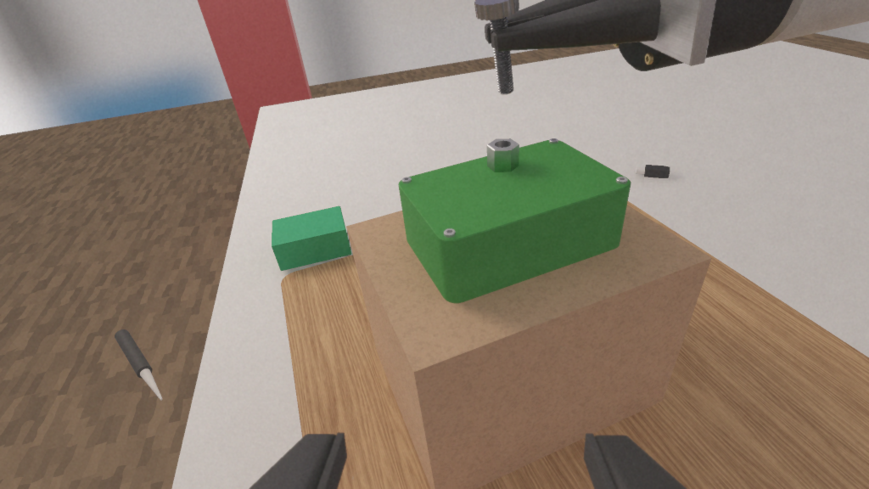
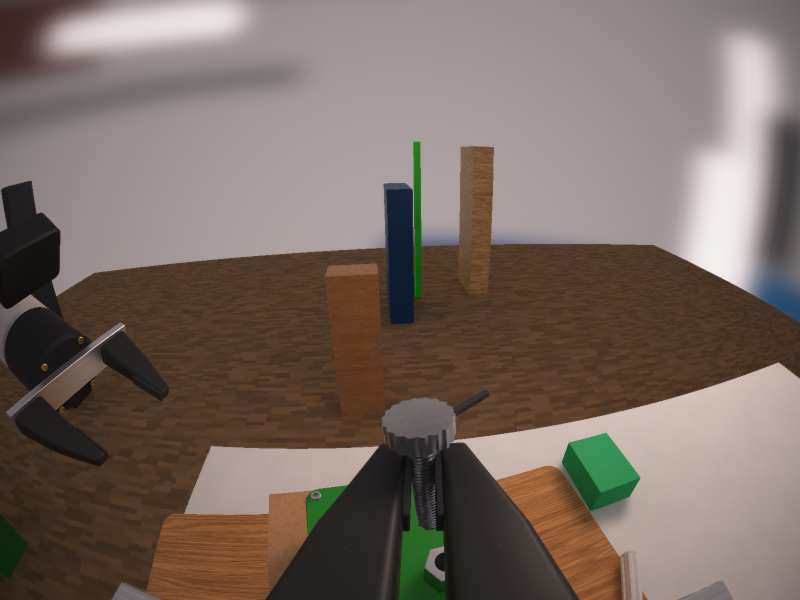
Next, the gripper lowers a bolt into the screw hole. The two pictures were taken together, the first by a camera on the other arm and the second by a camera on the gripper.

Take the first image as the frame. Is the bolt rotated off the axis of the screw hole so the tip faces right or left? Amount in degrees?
Right, 6 degrees
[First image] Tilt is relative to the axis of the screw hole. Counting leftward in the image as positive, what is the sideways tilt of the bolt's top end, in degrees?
6°
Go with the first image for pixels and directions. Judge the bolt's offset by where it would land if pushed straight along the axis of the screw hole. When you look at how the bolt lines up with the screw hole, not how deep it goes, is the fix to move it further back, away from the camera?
Yes
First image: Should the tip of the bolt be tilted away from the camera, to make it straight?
No
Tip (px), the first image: (506, 91)
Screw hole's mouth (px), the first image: (502, 144)
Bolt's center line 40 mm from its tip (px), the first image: (496, 4)
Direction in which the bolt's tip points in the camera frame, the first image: [0.21, 0.72, 0.66]
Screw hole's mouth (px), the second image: (446, 561)
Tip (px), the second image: (429, 521)
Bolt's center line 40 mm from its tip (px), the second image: (419, 425)
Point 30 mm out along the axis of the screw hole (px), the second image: (452, 523)
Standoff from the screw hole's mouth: 31 mm
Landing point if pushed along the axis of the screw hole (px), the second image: (426, 561)
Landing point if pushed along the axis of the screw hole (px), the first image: (505, 149)
